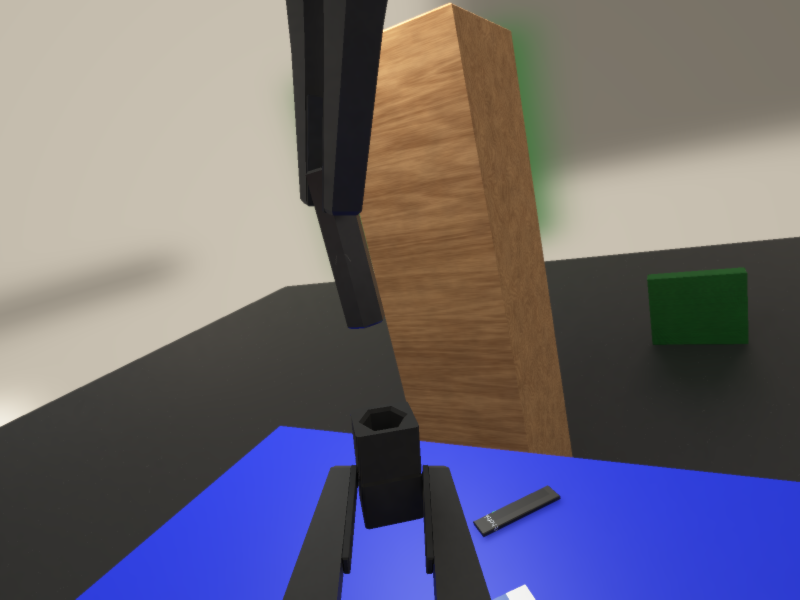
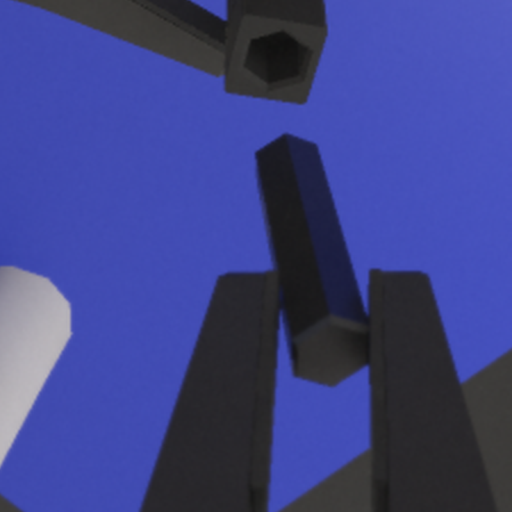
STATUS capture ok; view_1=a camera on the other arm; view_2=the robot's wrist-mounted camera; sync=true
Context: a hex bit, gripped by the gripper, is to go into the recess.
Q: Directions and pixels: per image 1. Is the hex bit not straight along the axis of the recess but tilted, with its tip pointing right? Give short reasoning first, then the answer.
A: Tip at (367, 323)
20 mm back along its center line: (345, 239)
If it were straight, that would be at (359, 238)
The difference has a component of 14.6 px left
At about 4.49 px/mm, that's 14.6 / 4.49 = 3.3 mm
Its tail end leans asin(3.3 / 20) = 9° that way, so its tip points right
So: Yes
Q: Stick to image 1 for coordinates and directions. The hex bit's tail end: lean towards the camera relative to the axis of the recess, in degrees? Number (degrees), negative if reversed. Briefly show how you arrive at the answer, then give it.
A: Tip at (367, 323)
20 mm back along its center line: (345, 239)
If it were straight, that would be at (359, 238)
The difference has a component of 0.6 px farther from the camera
At about 0.62 px/mm, that's 0.6 / 0.62 = 1.0 mm
Its tail end leans asin(1.0 / 20) = 3° that way, so its tip points closer to the camera
So: -3
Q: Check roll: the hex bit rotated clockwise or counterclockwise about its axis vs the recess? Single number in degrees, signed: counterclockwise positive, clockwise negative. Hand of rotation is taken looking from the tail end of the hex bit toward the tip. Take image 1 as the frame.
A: 15
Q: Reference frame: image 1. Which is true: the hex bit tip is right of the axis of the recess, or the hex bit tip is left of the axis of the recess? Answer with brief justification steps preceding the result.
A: Tip at (367, 323), recess at (383, 417)
Gap along the axis ≈ 24.9 mm
Pushed straight in, it lands at (375, 418)
Its miss has a component of 7.5 px left
Scale that way ≈ 4.04 px/mm
Offset = 7.5 / 4.04 = 1.9 mm
So: Left
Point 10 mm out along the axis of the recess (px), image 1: (380, 381)
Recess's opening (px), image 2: (275, 60)
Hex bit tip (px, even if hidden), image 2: (286, 161)
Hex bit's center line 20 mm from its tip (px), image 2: (308, 256)
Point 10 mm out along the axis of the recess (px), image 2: (276, 101)
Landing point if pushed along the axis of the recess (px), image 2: (281, 52)
